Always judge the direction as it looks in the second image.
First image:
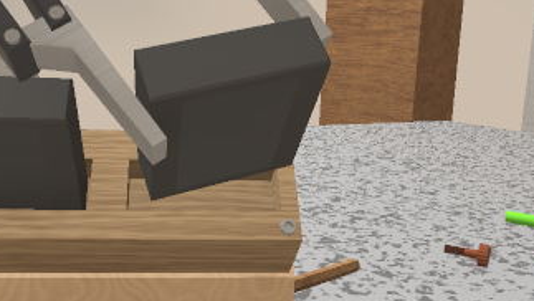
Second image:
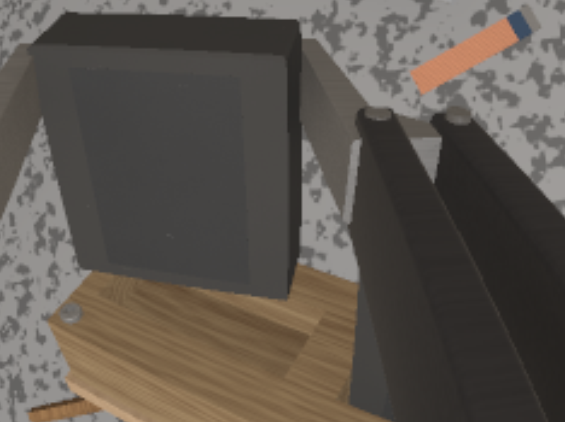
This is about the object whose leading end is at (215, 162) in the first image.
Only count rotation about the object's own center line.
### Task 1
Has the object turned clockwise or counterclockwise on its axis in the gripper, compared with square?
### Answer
Clockwise
